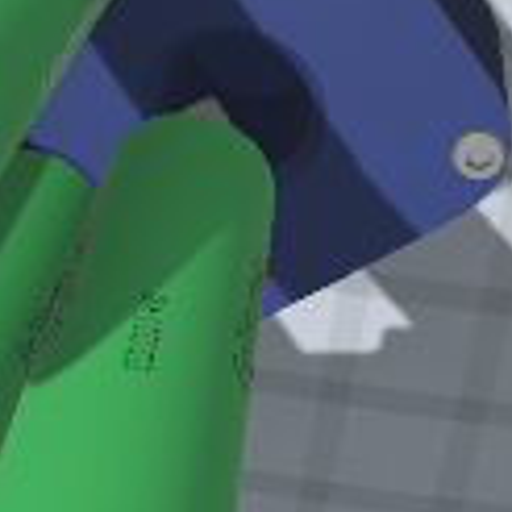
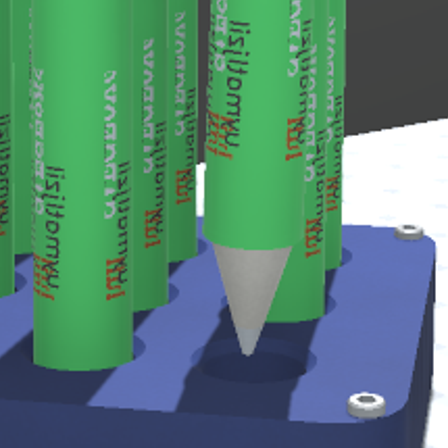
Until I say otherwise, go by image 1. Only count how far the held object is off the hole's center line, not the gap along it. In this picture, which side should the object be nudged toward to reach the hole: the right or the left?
It should be nudged toward the right.
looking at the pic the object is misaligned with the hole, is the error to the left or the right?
to the left
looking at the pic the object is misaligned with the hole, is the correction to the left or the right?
to the right
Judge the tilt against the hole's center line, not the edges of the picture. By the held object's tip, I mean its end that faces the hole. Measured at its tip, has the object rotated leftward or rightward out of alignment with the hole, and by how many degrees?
Leftward, 2°
